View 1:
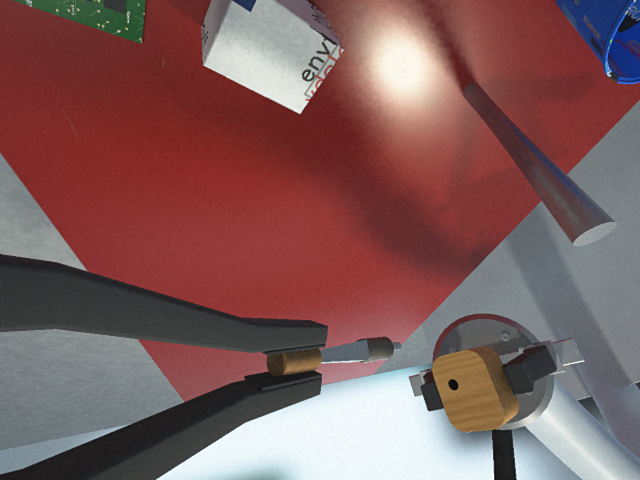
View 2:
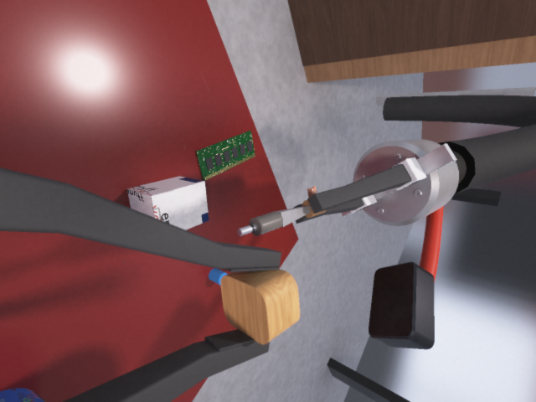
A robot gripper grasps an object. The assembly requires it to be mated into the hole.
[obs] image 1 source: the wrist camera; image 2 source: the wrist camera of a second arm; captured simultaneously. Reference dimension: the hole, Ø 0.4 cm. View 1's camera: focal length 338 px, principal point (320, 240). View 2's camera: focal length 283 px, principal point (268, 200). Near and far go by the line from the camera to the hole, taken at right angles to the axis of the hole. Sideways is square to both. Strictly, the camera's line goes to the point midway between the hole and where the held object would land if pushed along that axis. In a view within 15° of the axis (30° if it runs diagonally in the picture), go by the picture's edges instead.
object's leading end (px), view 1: (398, 346)
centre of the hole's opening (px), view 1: (453, 384)
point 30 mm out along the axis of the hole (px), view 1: (411, 400)
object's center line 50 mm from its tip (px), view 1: (311, 357)
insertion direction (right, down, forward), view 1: [0.71, 0.13, 0.69]
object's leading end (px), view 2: (239, 232)
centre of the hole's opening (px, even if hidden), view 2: (268, 280)
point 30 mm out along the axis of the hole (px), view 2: (313, 257)
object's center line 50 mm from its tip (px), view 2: (307, 209)
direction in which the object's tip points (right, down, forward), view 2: [-0.71, 0.19, -0.68]
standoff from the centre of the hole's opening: 1.8 mm
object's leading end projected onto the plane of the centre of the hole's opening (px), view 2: (236, 233)
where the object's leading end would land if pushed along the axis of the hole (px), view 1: (400, 345)
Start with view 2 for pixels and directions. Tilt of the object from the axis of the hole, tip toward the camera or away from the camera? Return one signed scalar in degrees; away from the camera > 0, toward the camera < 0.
-1
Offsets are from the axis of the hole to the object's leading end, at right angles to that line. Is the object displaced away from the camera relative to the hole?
Yes
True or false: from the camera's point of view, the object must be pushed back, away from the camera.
False
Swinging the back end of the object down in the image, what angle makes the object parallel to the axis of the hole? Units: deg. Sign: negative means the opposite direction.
1
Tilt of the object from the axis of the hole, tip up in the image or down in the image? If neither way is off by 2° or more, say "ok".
ok
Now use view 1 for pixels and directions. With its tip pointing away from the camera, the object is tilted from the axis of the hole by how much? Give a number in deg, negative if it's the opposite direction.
-1
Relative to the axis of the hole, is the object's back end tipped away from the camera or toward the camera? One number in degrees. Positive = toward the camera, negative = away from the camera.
-1
